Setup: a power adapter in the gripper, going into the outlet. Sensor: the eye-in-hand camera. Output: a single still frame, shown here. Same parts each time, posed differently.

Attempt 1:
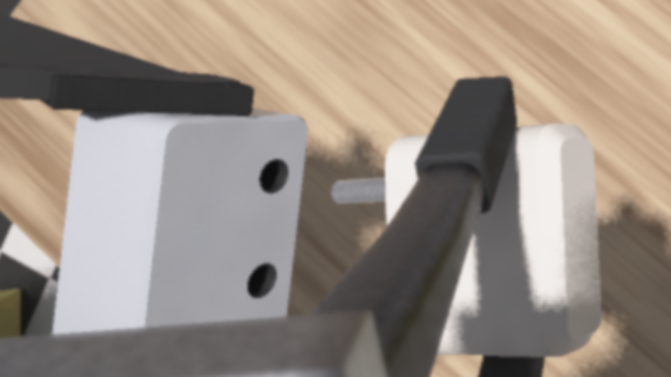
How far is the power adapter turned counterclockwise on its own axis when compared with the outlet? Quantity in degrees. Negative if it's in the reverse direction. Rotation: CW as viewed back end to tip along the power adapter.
-2.2

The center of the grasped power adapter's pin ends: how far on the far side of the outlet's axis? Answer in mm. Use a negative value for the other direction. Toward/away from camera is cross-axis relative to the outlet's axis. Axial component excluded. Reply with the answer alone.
8

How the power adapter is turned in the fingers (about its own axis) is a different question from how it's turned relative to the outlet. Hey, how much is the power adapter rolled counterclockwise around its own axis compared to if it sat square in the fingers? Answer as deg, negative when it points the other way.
-26.6

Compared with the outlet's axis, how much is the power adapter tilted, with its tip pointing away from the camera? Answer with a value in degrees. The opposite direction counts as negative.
6.8
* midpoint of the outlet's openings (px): (268, 228)

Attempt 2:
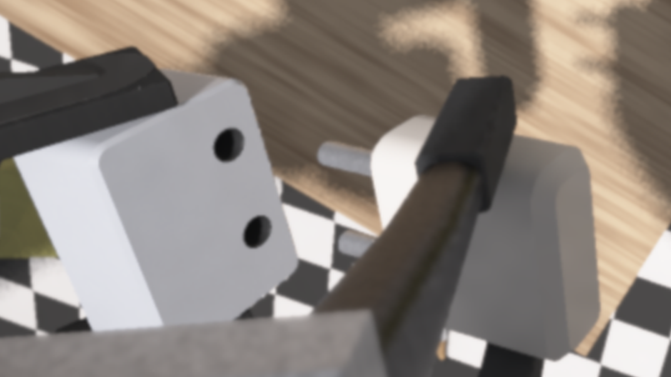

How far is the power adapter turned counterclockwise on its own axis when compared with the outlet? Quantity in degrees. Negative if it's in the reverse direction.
-1.8

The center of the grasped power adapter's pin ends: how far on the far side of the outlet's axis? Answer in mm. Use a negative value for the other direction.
4

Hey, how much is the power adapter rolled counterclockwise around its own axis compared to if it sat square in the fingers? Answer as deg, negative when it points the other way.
0.0

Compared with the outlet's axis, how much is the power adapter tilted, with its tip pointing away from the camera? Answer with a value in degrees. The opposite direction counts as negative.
0.8
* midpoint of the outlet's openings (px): (243, 189)

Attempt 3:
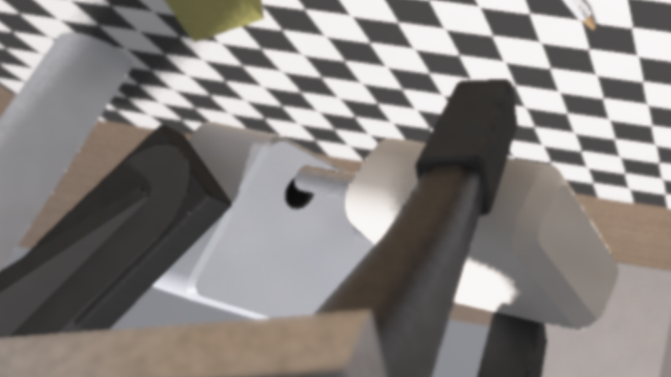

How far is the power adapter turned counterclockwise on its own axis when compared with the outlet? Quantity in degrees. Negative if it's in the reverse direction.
-10.7

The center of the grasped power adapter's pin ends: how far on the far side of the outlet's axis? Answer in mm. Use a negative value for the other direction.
-5

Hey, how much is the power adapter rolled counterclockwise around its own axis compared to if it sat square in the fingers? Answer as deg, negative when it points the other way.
29.0

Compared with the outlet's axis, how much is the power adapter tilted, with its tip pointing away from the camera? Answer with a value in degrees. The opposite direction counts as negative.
-4.4
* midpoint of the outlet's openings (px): (336, 209)
